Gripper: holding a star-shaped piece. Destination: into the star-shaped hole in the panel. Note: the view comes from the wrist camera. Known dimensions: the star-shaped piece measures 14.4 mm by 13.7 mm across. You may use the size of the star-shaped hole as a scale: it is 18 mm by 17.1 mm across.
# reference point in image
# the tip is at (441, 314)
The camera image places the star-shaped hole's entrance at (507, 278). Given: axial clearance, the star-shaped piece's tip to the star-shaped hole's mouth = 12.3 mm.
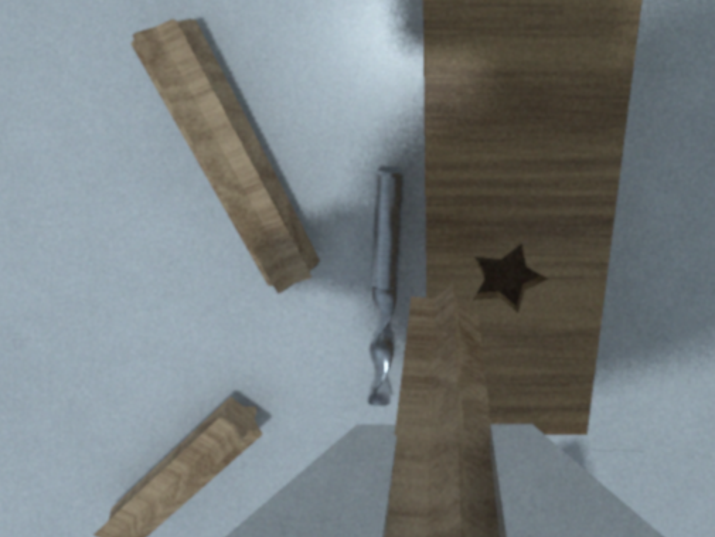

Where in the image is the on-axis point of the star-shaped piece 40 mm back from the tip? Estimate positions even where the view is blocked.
(439, 478)

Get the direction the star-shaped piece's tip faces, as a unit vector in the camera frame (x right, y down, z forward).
[0.00, -0.34, 0.94]

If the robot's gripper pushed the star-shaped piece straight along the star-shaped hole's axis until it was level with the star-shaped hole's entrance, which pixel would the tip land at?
(441, 284)

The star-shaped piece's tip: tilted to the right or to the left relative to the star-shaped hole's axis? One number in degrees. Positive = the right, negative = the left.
0
